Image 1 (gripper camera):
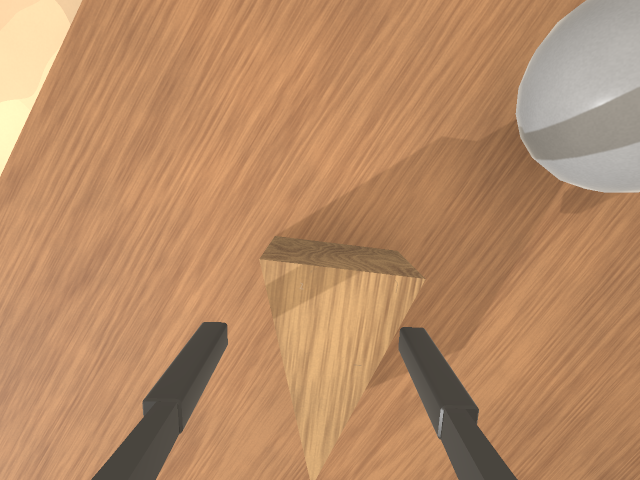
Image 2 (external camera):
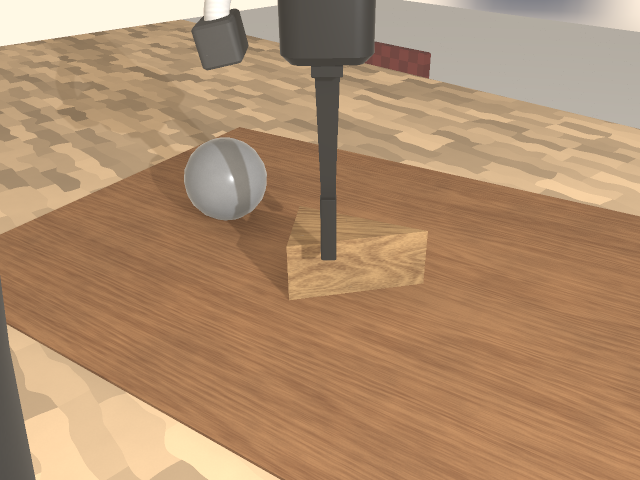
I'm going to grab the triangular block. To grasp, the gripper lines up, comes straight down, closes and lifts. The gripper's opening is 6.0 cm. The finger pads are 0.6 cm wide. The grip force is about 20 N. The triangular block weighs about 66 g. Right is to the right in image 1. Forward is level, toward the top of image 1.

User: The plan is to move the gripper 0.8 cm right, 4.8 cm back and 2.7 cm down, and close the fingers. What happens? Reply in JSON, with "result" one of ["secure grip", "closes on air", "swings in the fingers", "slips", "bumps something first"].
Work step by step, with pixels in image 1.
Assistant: Open fingertips: (265, 403) and (396, 406)
Their height above the table: 1.7 cm
Way in: clear.
The fingers overlap it by 2.6 cm from their tips.
Width at the pads: 1.2 cm
Once gripped, the pads press on it about 20° from head-on.
Weight: about 66 g
Center of mass: (329, 323), 4.3 cm horizontally from the middle of where it's gripped
The pads can hold that.
Answer: {"result": "secure grip"}
